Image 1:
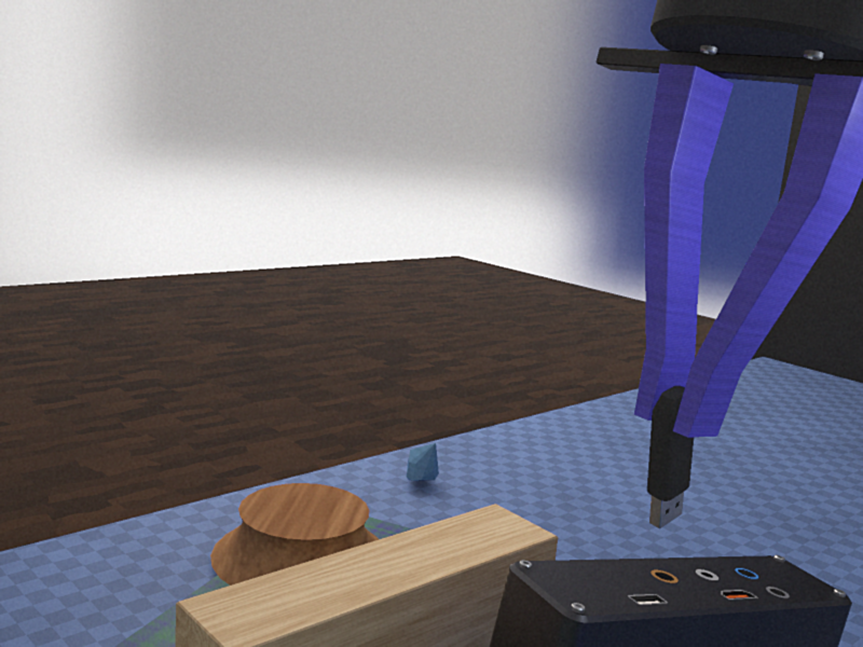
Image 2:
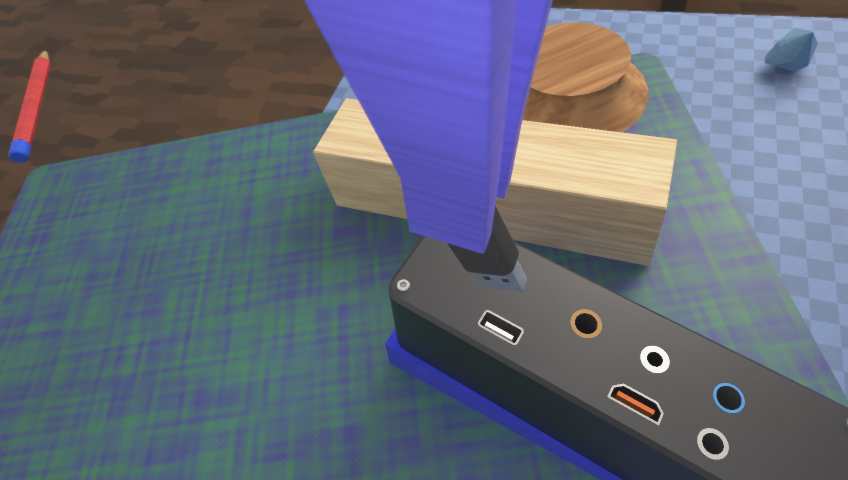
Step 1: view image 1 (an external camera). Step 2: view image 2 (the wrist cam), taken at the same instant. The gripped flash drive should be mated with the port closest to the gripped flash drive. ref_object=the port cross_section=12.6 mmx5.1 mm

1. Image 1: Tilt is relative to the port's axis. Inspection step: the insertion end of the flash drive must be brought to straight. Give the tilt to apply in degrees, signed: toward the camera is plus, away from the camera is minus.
21°
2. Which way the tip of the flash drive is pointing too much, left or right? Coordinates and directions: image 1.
It points too much to the right.
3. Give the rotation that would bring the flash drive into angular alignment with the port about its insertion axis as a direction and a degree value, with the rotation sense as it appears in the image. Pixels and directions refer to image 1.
clockwise 11 deg
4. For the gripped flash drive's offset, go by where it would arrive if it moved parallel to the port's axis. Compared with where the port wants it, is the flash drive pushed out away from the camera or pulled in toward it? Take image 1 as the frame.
Pulled in
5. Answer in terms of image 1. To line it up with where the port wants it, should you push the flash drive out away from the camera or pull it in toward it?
Push out
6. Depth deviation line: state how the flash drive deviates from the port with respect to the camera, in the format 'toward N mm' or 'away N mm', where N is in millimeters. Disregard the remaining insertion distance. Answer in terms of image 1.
toward 1 mm
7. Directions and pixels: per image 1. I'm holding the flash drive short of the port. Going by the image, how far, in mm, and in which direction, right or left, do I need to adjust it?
1 mm, right
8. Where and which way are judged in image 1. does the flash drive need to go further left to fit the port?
no
